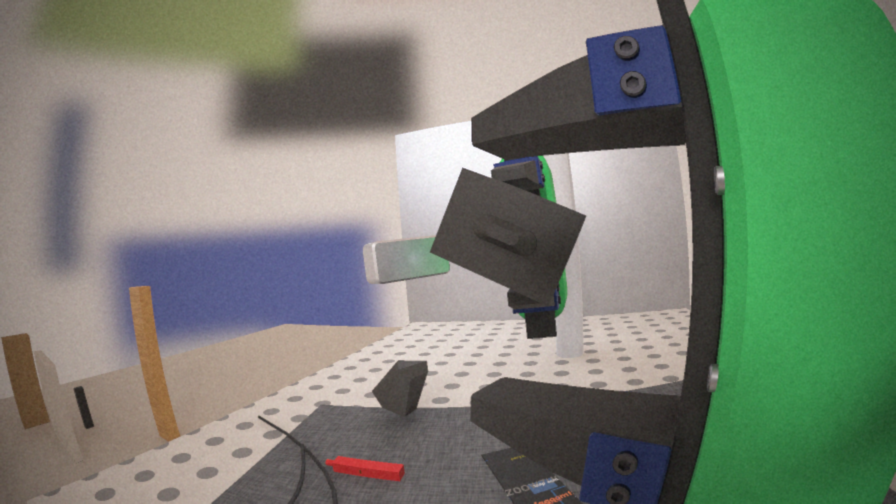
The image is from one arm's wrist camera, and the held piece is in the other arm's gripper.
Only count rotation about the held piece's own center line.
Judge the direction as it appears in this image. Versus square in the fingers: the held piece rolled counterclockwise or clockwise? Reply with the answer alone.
clockwise

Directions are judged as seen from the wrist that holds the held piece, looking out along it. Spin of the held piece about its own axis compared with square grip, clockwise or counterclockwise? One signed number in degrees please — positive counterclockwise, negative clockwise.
30
